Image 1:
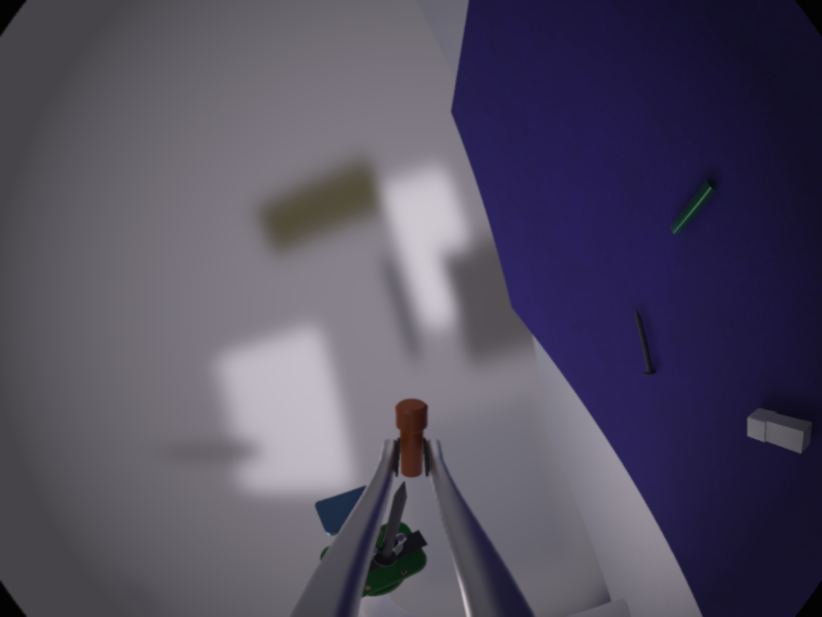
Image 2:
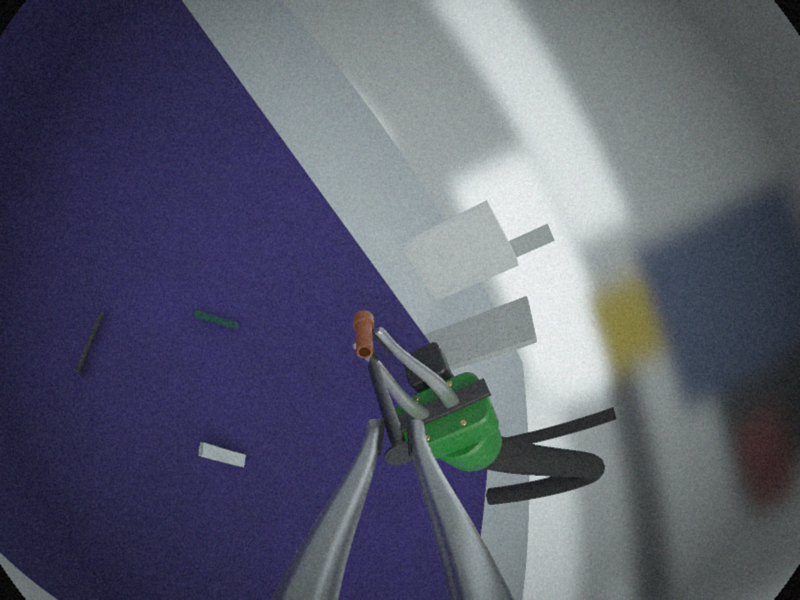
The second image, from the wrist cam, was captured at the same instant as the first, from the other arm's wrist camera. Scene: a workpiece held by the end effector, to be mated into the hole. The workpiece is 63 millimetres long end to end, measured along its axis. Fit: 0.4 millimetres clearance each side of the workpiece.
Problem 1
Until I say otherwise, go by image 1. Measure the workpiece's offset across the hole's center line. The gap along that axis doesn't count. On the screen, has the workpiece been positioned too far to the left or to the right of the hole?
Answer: It has been positioned too far to the left.
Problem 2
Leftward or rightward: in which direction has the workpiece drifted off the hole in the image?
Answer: Leftward
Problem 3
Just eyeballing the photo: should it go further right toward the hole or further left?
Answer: It should go further right.
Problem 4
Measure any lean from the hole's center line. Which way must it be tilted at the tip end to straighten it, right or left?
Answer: left
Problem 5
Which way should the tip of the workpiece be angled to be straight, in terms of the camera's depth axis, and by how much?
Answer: Away from the camera, 1.7°
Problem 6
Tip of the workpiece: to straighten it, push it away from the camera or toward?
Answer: Away
